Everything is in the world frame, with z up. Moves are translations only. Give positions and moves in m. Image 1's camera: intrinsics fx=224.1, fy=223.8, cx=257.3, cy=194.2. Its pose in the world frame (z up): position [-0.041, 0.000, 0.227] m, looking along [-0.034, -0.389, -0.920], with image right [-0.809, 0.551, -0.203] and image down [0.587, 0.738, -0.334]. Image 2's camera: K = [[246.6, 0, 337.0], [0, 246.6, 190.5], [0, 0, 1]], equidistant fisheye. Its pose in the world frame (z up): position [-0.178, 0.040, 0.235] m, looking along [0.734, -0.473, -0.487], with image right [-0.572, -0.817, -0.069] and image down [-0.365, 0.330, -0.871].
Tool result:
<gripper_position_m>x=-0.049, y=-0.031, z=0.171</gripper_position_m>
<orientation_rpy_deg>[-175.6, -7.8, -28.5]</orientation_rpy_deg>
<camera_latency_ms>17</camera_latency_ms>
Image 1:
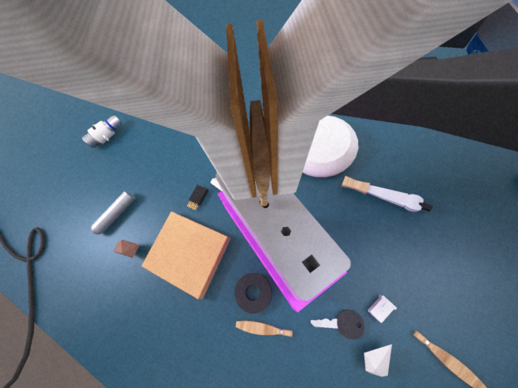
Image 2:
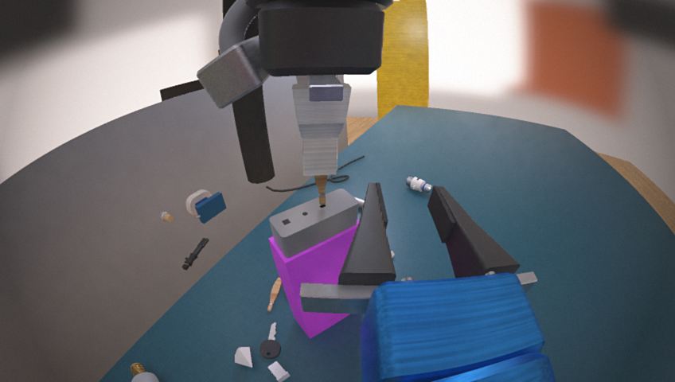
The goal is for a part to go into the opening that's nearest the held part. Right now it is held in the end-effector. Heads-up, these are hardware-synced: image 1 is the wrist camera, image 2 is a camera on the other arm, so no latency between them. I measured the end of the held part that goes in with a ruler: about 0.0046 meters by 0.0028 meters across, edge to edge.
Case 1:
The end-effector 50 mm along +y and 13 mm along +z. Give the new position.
x=-0.049, y=0.019, z=0.184

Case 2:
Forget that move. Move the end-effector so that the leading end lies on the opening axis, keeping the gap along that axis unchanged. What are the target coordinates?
x=-0.049, y=-0.031, z=0.171
